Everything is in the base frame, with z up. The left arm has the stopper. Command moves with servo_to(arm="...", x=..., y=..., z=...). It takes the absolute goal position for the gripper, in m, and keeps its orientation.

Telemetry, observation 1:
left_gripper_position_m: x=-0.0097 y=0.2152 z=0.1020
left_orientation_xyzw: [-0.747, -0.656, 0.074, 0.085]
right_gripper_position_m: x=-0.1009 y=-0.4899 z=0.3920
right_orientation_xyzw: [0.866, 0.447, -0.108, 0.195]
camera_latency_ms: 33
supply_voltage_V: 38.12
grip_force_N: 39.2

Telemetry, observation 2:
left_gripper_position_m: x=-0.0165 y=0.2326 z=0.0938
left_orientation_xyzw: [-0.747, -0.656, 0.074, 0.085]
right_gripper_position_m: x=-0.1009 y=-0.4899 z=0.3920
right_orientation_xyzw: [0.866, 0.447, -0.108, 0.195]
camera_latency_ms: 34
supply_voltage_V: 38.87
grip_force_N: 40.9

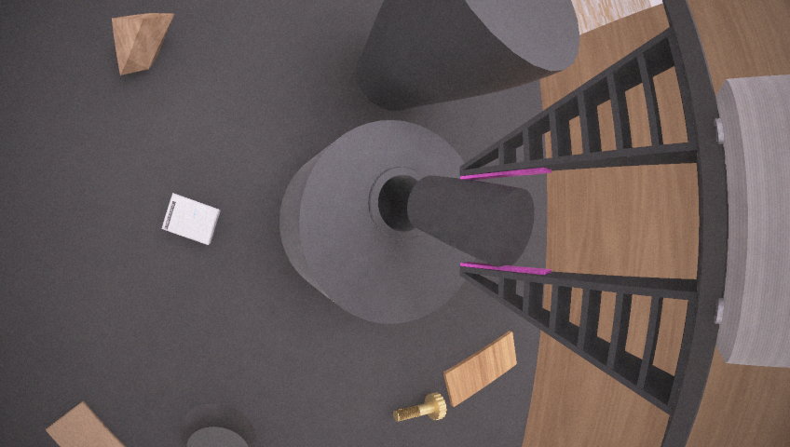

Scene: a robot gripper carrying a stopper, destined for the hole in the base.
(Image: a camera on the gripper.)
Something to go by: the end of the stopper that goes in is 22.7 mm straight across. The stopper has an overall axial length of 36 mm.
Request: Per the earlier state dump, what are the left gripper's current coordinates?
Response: x=-0.0165 y=0.2326 z=0.0938
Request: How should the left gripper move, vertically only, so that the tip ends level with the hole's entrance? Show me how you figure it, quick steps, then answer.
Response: Now at x=-0.0165 y=0.2326 z=0.0938
Move by x=0.0000 y=0.0000 z=-0.0183
x: -0.0165 + 0.0000 = -0.0165
y: 0.2326 + 0.0000 = 0.2326
z: 0.0938 - 0.0183 = 0.0755
Answer: servo_to(arm="left", x=-0.0165, y=0.2326, z=0.0755)
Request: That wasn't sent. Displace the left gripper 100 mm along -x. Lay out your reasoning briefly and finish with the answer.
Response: Now at x=-0.0165 y=0.2326 z=0.0938
Move by x=-0.1000 y=0.0000 z=0.0000
x: -0.0165 - 0.1000 = -0.1165
y: 0.2326 + 0.0000 = 0.2326
z: 0.0938 + 0.0000 = 0.0938
Answer: servo_to(arm="left", x=-0.1165, y=0.2326, z=0.0938)
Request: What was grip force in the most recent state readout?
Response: 40.9 N
